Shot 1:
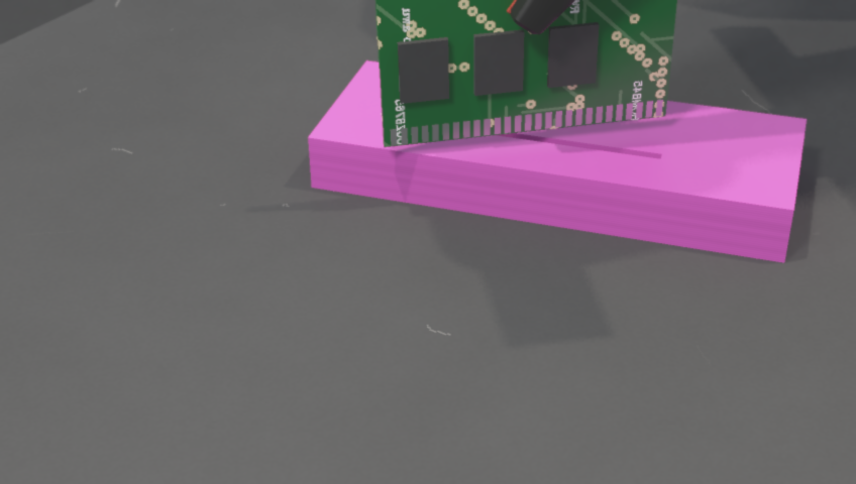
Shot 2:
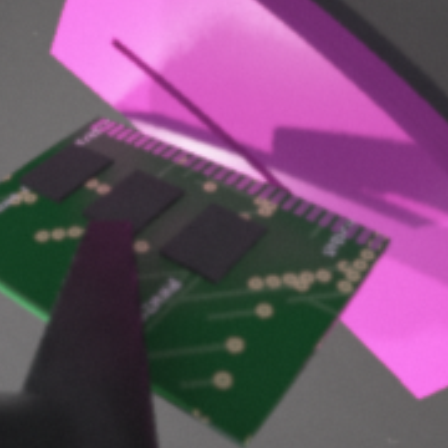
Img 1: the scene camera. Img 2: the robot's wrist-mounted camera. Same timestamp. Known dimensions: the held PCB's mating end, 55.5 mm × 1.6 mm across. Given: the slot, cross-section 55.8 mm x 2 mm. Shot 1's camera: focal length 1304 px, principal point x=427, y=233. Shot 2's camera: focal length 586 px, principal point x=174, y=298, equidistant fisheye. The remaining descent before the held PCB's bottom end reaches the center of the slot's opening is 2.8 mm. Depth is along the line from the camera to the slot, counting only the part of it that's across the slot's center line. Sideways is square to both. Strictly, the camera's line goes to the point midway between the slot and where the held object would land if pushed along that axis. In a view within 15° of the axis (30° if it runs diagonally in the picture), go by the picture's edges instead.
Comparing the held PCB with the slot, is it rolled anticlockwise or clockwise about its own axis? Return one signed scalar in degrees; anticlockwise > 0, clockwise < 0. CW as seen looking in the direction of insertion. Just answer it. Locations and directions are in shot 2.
27
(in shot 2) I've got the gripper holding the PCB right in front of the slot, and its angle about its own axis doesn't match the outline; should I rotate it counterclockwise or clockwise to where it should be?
Rotate it 27° clockwise.
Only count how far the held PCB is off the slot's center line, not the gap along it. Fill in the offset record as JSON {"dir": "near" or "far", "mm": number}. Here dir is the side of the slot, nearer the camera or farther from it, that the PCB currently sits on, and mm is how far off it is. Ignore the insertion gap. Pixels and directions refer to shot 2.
{"dir": "far", "mm": 1.8}
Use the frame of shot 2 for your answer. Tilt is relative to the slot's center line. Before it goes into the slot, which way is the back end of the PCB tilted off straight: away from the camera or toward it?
The back end is tilted 3° away from the camera.
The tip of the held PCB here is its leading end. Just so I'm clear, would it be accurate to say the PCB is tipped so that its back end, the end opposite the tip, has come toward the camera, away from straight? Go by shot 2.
No
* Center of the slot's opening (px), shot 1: x=518, y=136
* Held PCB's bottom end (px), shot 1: x=525, y=130
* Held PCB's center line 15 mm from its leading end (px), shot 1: x=527, y=61
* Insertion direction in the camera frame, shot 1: [0.01, 0.83, 0.56]
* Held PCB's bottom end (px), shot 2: x=229, y=170
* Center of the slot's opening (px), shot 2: x=235, y=146
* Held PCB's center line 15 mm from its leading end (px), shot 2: x=170, y=220
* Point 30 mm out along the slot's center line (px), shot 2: x=110, y=247
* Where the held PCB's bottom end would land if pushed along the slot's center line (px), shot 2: x=238, y=162
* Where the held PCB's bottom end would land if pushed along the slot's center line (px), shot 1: x=525, y=142
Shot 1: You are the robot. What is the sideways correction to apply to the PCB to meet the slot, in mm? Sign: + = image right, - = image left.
-1.3 mm
